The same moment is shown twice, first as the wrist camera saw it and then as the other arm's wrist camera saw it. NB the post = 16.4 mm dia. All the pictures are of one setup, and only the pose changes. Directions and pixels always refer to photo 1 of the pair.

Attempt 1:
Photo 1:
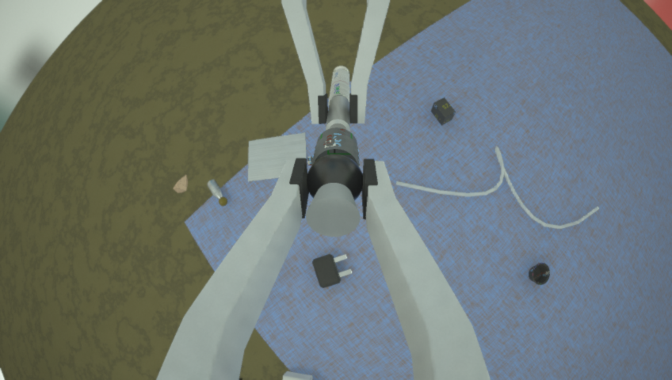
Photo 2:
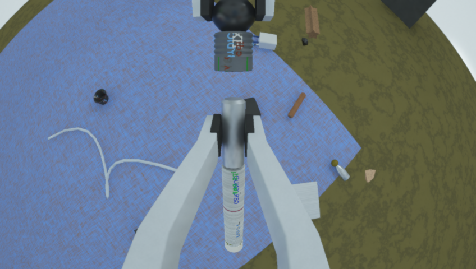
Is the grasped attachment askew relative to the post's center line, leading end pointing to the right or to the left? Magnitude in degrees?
0°

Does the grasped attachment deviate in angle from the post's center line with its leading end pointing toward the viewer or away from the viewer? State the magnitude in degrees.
0°

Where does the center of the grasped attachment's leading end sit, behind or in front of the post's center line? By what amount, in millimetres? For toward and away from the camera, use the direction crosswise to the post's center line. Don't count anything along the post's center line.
0.0 mm

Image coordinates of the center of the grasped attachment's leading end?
(337, 145)

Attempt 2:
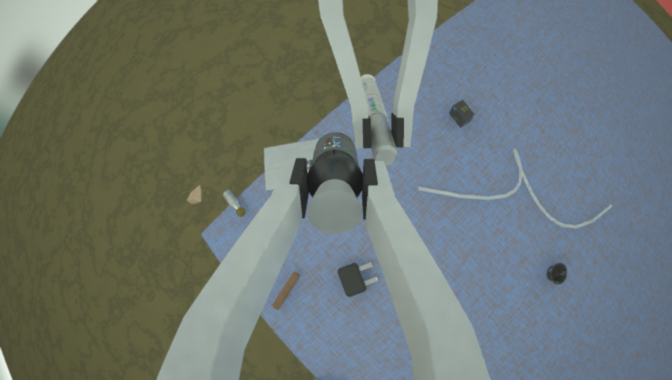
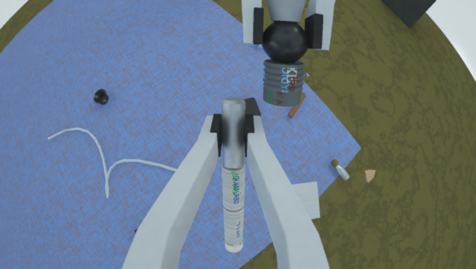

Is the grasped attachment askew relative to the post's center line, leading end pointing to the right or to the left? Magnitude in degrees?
Left, 2°

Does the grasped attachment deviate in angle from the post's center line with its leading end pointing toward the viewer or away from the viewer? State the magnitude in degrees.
Away, 7°

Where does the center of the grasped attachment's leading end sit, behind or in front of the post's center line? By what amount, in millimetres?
In front, 10.1 mm

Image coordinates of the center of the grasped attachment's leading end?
(335, 150)

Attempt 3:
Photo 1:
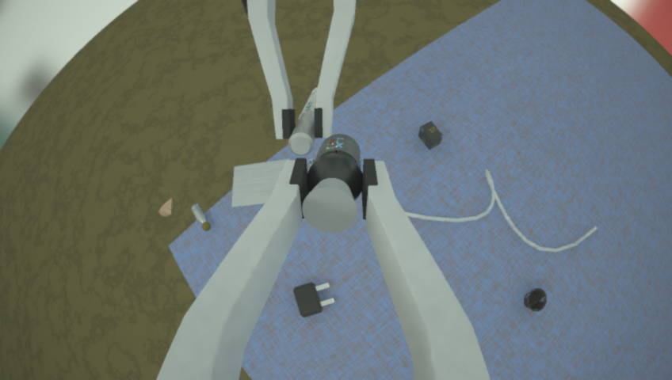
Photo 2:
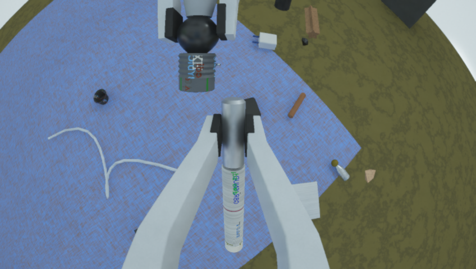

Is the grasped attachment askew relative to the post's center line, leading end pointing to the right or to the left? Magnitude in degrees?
Right, 3°

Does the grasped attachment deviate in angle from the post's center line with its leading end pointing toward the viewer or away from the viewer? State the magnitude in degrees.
0°

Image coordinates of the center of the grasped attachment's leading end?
(340, 152)

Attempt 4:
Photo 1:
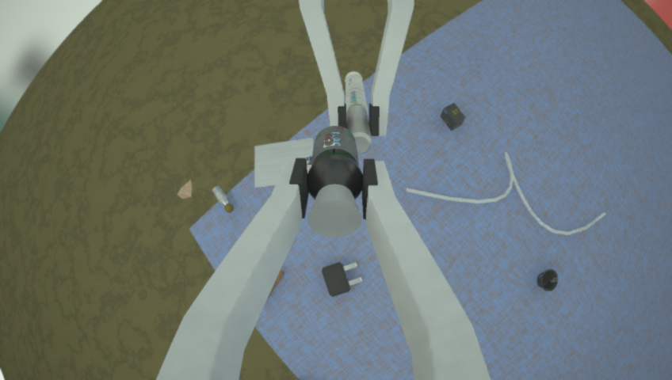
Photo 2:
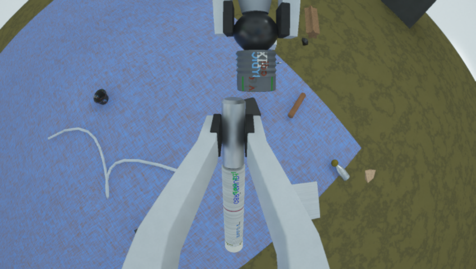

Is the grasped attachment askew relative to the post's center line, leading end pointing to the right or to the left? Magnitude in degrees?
Left, 2°

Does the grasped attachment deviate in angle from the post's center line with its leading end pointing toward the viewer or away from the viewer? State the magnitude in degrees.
Toward, 2°

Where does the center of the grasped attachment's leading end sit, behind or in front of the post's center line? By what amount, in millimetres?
In front, 5.1 mm

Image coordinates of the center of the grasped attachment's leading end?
(335, 143)

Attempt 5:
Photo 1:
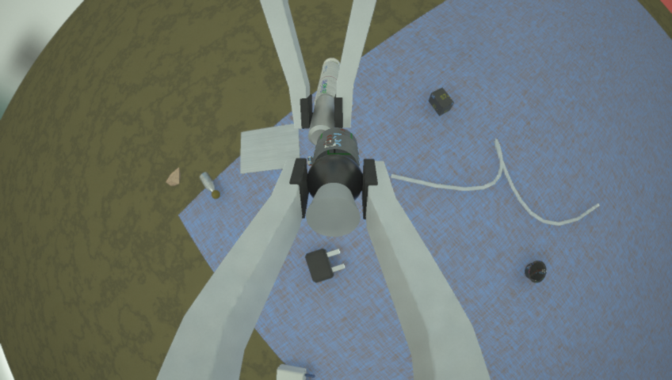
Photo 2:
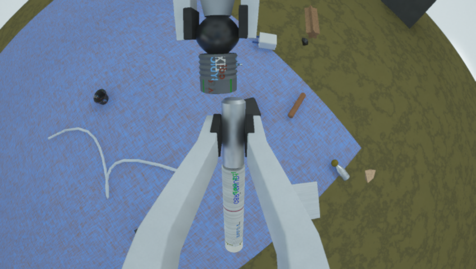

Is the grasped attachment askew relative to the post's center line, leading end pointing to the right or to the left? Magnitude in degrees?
0°

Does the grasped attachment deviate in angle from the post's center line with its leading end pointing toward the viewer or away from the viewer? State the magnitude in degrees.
Away, 4°

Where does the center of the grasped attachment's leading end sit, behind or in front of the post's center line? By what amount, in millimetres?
Behind, 0.7 mm

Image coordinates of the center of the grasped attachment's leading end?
(337, 145)
